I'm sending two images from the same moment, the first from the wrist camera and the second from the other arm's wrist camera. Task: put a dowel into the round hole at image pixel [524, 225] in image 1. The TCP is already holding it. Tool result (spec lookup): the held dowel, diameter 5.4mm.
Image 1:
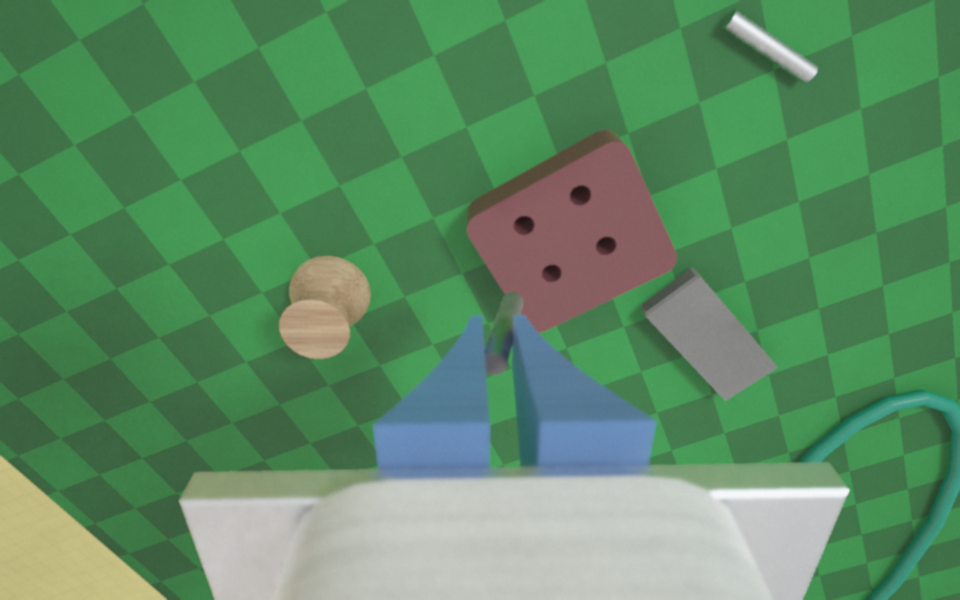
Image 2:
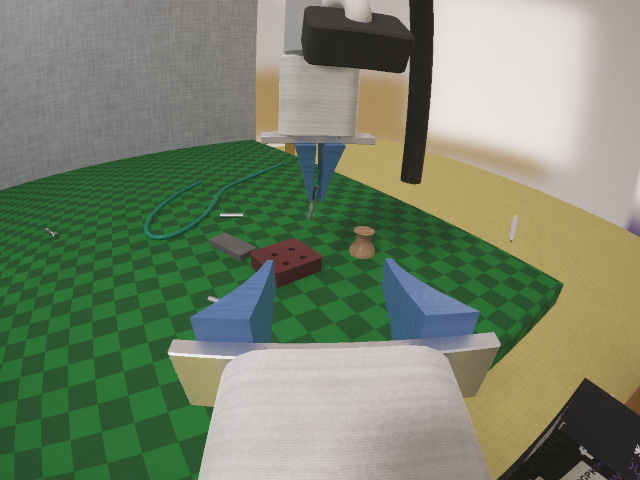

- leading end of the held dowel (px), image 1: (512, 301)
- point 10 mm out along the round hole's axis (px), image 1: (527, 239)
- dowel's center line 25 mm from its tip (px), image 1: (497, 352)
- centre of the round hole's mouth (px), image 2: (303, 257)
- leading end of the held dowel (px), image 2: (309, 218)
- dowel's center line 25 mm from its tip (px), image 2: (316, 192)
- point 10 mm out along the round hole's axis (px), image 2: (303, 247)
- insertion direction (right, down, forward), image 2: [-0.04, 0.88, 0.48]
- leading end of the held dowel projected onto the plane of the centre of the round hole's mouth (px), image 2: (308, 253)
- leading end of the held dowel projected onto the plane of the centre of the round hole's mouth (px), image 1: (505, 244)

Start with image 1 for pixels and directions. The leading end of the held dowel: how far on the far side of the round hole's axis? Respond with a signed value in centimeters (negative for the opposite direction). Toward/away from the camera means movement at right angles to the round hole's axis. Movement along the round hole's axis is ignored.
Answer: 0.51

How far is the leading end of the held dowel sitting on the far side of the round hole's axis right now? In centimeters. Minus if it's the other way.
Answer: 0.51

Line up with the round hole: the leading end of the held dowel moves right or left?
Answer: right

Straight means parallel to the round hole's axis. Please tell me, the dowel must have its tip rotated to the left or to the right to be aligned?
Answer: To the left.

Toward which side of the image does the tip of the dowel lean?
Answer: Right

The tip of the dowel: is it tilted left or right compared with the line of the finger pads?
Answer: right

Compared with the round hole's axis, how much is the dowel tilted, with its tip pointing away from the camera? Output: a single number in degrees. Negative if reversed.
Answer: 5
